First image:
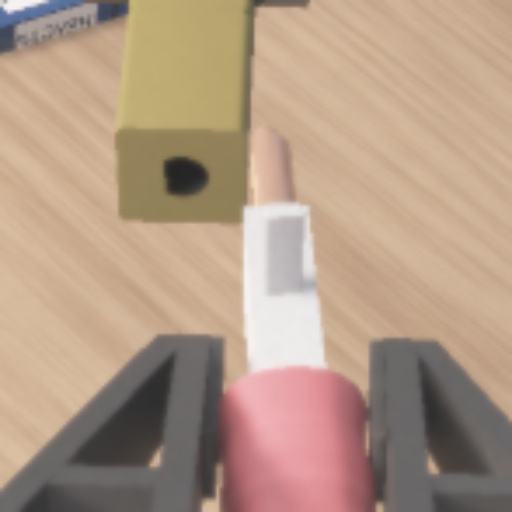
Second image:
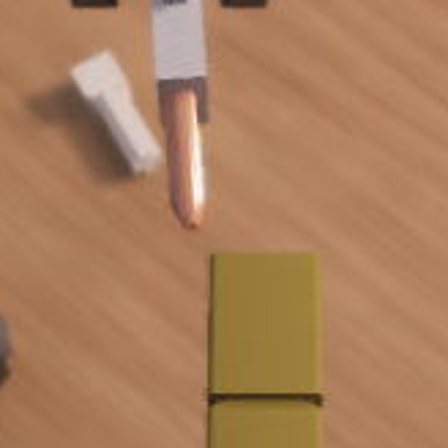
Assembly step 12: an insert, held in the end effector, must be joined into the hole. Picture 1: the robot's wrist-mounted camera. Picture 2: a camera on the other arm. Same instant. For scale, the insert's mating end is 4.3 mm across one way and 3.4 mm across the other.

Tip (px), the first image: (264, 134)
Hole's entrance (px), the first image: (181, 176)
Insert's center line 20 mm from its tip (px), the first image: (278, 290)
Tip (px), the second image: (192, 227)
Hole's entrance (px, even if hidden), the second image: (264, 281)
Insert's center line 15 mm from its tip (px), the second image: (183, 102)
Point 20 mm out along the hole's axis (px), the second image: (264, 125)
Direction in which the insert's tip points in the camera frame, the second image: [0.08, 0.89, -0.44]
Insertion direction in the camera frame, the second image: [0.00, 0.86, -0.50]
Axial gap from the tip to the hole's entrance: 2.1 mm
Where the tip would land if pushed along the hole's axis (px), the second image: (192, 244)
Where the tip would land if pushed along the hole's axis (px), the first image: (265, 117)

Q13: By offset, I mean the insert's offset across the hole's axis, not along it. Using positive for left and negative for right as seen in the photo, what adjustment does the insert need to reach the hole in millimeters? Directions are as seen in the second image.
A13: -7.5 mm

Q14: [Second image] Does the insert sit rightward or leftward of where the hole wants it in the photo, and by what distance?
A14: Leftward, 7.5 mm

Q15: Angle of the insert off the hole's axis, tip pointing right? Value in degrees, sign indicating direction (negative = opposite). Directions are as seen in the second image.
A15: 5

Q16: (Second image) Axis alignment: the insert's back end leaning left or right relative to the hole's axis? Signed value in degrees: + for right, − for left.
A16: -5

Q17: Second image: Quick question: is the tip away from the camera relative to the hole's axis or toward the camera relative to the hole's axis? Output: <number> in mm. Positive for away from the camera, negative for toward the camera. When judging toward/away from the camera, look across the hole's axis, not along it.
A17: -7.1

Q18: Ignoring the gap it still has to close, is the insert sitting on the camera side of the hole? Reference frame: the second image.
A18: Yes

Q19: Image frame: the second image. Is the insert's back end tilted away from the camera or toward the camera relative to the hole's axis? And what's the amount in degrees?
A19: 4 deg toward
